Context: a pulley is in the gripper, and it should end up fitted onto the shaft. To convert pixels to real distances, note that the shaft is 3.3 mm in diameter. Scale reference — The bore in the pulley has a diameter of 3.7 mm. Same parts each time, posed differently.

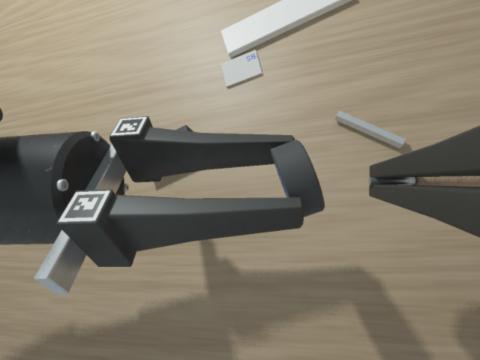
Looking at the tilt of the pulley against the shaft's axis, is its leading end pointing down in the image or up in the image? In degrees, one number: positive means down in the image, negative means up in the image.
-19
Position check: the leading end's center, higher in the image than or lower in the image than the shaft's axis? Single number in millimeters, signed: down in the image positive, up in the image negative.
-3.4
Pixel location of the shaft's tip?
(369, 181)
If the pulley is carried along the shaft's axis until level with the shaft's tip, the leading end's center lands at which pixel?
(366, 173)
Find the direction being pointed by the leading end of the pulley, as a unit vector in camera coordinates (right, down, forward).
[0.93, -0.34, -0.10]

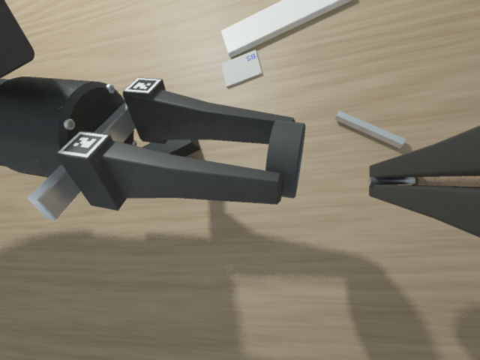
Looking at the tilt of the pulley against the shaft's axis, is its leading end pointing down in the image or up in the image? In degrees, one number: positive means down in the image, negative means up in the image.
9
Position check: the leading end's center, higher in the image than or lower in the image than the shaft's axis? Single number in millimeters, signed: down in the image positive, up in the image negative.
-9.6
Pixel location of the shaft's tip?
(369, 181)
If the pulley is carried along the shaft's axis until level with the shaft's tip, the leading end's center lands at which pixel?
(367, 160)
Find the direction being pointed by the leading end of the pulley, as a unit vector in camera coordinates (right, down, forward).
[0.96, 0.14, -0.23]

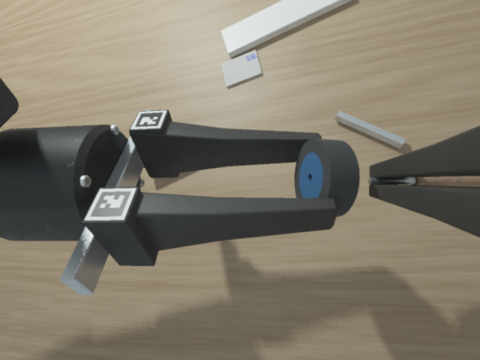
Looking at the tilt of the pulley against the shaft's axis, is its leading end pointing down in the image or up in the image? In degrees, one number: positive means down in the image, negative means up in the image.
2
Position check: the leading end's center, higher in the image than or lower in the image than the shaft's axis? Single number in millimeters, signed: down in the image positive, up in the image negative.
-1.4
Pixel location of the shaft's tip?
(369, 181)
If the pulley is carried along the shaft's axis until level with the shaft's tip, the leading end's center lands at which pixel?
(367, 178)
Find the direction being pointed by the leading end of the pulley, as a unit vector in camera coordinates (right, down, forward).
[0.98, 0.03, 0.22]

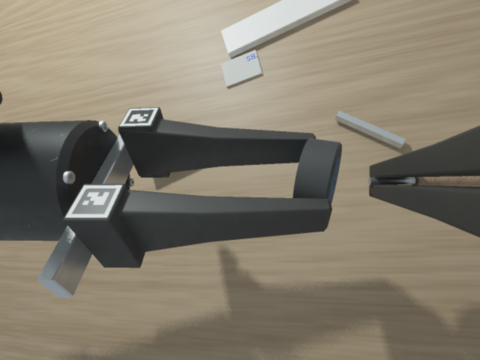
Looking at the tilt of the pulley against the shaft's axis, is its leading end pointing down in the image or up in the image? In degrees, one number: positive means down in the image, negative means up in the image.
12
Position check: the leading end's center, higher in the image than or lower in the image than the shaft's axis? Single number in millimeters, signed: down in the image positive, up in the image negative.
0.5
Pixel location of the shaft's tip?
(369, 181)
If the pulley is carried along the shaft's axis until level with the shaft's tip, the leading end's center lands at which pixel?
(374, 182)
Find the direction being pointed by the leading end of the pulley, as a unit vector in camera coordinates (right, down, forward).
[0.91, 0.20, -0.38]

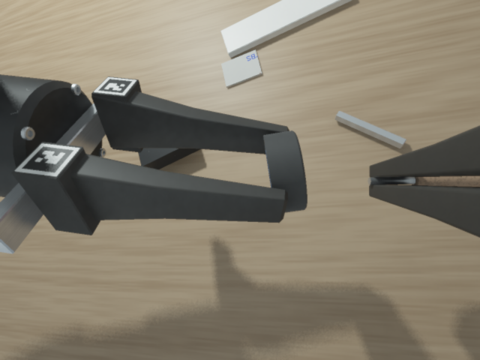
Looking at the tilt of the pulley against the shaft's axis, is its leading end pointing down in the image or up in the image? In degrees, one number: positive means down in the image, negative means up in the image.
-8
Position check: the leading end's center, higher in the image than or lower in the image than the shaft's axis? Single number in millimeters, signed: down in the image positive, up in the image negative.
-5.4
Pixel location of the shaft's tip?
(369, 181)
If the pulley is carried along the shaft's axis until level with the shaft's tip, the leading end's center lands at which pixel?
(373, 169)
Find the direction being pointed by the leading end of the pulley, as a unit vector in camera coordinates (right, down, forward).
[0.98, -0.15, -0.09]

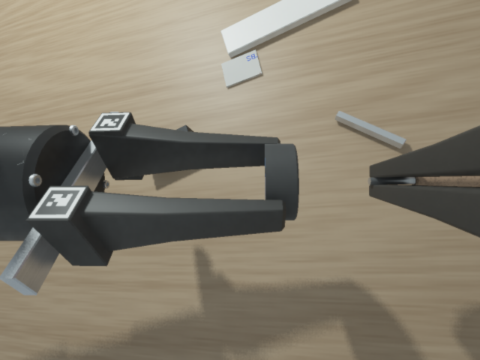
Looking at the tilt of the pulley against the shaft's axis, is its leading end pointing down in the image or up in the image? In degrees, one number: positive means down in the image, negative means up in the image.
0
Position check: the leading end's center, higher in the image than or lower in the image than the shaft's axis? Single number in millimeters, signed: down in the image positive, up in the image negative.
0.0
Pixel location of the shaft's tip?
(369, 181)
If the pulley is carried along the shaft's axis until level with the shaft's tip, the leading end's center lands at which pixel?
(369, 181)
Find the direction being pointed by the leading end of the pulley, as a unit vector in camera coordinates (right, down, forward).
[1.00, -0.01, -0.08]

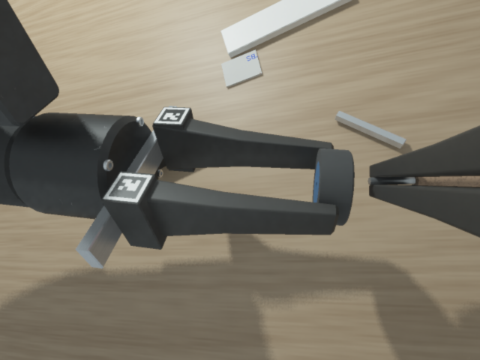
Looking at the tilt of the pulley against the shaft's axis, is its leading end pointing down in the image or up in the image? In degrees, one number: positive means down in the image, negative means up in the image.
5
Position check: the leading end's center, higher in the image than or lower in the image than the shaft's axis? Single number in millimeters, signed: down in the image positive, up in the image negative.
3.1
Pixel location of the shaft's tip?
(369, 181)
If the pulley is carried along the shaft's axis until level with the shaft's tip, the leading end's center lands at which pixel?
(366, 187)
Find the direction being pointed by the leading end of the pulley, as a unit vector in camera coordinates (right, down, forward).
[0.98, 0.08, -0.17]

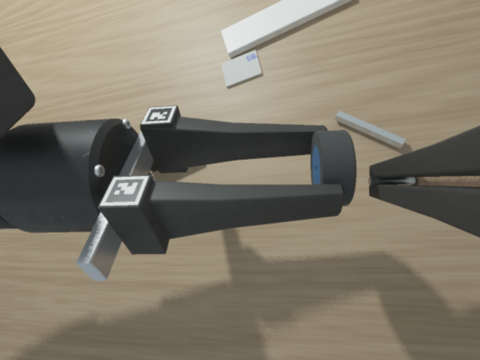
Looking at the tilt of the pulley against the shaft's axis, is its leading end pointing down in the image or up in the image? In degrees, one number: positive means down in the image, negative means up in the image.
-1
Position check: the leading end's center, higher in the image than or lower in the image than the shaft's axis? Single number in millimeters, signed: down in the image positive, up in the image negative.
-6.2
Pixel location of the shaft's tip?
(369, 181)
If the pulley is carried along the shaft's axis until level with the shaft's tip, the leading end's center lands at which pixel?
(366, 167)
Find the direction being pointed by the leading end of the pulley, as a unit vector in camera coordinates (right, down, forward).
[0.99, -0.04, -0.11]
